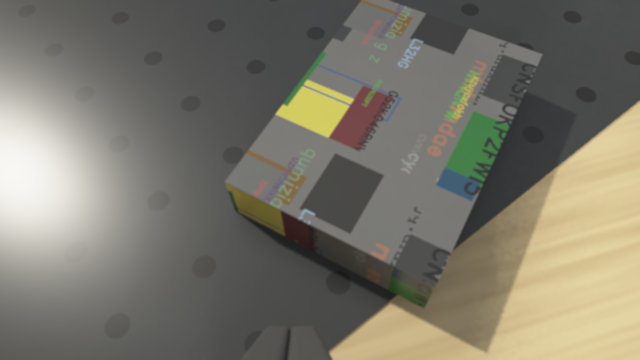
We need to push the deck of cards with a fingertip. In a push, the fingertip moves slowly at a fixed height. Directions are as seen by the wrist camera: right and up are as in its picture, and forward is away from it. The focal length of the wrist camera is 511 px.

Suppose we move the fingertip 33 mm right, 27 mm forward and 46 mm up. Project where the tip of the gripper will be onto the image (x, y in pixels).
[400, 172]

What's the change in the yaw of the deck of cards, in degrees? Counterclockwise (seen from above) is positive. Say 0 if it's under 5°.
13
